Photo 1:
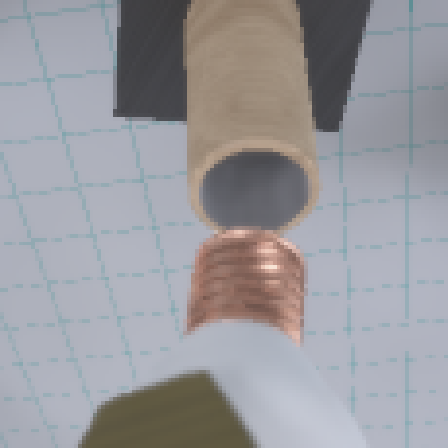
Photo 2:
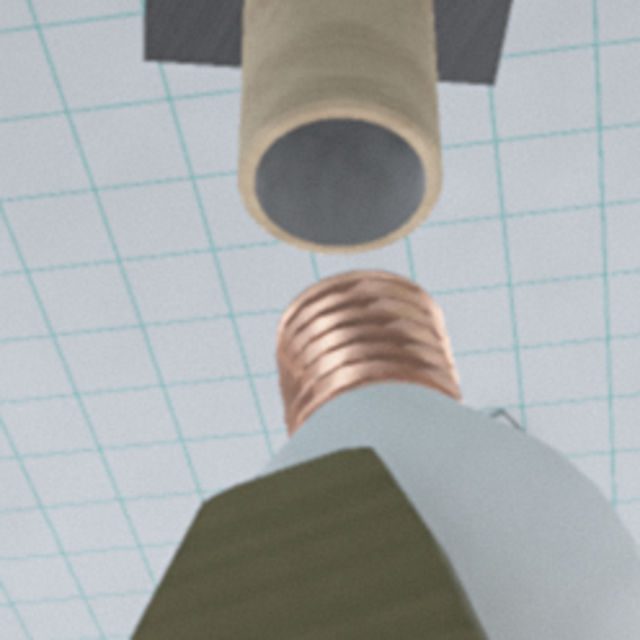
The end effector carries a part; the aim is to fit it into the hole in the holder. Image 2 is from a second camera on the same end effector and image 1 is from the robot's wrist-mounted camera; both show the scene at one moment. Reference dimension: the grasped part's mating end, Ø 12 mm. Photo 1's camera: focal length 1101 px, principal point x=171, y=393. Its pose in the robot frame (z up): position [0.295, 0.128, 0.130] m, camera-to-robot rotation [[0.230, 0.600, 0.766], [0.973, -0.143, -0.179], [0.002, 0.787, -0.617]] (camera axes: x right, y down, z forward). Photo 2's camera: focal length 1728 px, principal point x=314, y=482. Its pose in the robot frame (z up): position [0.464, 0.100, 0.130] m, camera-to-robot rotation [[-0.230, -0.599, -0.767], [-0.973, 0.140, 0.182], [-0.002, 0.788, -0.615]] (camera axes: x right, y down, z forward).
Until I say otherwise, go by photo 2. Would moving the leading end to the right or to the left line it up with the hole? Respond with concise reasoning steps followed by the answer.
Leading end at x=357, y=331, hole at x=340, y=184
Gap along the axis ≈ 12.8 mm
Pushed straight in, it lands at x=355, y=204
Its miss has a component of 14.9 px to the right
Scale that way ≈ 13.63 px/mm
Offset = 14.9 / 13.63 = 1.1 mm
Answer: Left

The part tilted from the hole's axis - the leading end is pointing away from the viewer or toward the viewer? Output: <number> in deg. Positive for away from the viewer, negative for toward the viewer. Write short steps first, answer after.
If it were straight, the part would be seen about 47° from end-on
It's seen about 41° from end-on
Its rear end leans 47 - 41 = 6° toward the viewer, so its leading end points away from the viewer
Answer: +6

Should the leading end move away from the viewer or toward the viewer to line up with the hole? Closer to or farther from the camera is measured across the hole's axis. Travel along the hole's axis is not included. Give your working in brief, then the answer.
Photo 2: leading end at x=357, y=331, hole at x=340, y=184
Photo 1: leading end at x=250, y=261, hole at x=254, y=193
Let g be the gap along the axis, d the offset away from photo 2's camera, and s the offset to the right in photo 2
s ≈ 1.1 mm
In photo 2 it looks 10.1 mm out along the axis: 0.67 g + 0.74 d = 10.1
In photo 1 it looks 7.0 mm out along the axis: 0.67 g - 0.74 d - 0.07 s = 7.0
Solving: g = 12.8 mm, d = 2.0 mm
Answer: Toward

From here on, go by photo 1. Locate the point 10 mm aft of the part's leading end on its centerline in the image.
x=242, y=339

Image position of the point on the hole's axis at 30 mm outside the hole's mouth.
x=269, y=403

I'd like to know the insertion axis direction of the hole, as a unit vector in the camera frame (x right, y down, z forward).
[0.00, -0.79, 0.62]

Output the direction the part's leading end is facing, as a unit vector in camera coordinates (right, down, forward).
[0.11, -0.85, 0.52]

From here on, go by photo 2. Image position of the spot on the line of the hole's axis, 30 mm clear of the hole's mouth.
x=343, y=513

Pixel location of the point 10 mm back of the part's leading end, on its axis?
x=377, y=431

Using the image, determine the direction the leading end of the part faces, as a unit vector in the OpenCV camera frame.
[-0.11, -0.71, 0.69]

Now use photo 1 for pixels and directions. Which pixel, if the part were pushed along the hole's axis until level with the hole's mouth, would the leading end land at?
x=245, y=180

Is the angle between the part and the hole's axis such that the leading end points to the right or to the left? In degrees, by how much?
7° right

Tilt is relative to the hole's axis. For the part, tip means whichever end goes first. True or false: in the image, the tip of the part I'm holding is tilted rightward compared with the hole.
True

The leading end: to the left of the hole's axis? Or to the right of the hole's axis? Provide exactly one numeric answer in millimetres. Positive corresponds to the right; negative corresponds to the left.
-0.9

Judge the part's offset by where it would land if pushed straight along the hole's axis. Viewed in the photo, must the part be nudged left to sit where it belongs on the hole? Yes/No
No
